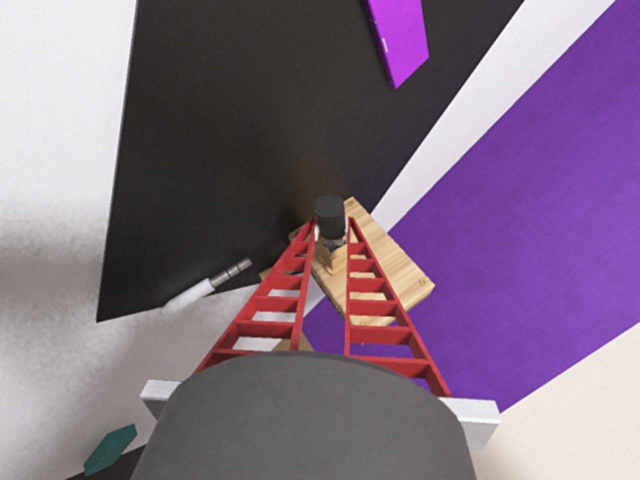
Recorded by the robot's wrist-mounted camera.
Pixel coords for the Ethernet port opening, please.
(335, 243)

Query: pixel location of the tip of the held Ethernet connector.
(334, 240)

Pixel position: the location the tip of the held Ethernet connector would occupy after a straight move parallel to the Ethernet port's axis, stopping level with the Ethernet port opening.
(334, 241)

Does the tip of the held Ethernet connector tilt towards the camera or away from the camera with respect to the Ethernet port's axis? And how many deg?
5° away

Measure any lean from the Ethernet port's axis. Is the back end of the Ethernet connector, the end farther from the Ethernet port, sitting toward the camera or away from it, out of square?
Toward the camera

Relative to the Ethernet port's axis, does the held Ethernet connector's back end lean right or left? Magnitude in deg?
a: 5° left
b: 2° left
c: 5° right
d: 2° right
b

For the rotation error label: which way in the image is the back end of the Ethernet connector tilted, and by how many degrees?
Left, 2°

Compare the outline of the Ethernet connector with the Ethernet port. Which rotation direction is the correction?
Counterclockwise

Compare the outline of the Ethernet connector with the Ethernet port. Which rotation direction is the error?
Clockwise
